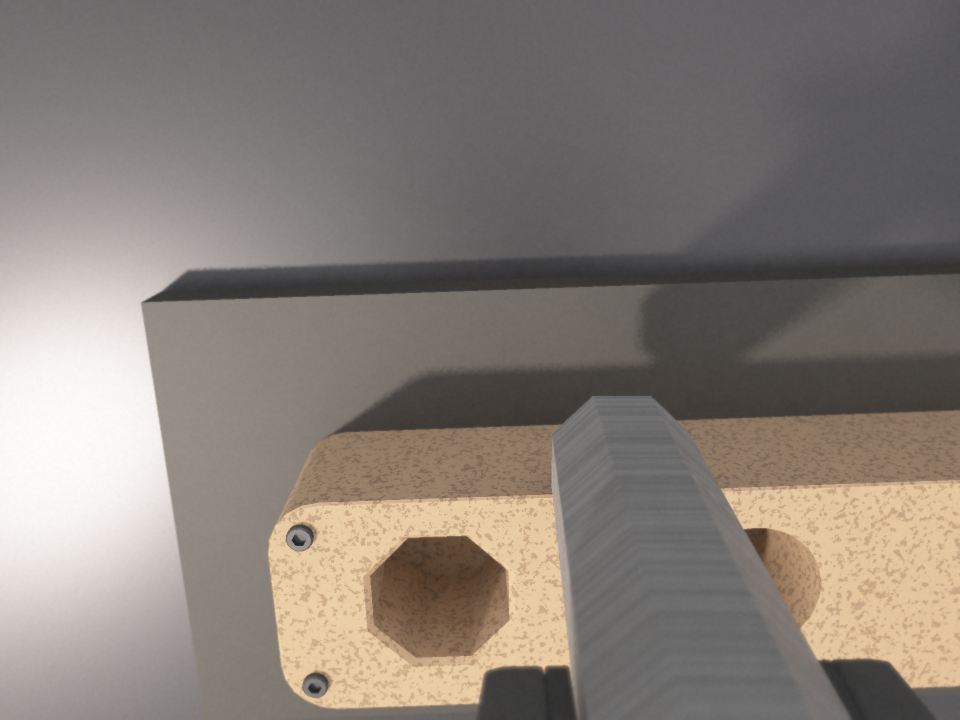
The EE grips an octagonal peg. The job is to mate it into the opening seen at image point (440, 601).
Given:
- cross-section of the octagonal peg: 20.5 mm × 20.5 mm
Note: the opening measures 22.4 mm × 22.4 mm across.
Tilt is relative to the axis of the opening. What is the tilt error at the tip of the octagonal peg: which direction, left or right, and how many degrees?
Right, 3°
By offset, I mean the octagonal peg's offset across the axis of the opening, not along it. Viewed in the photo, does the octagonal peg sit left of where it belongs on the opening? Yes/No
No
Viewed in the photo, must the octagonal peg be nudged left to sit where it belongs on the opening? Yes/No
Yes
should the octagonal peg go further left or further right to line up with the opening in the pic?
further left
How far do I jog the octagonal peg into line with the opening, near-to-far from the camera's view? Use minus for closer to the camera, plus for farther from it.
+22 mm
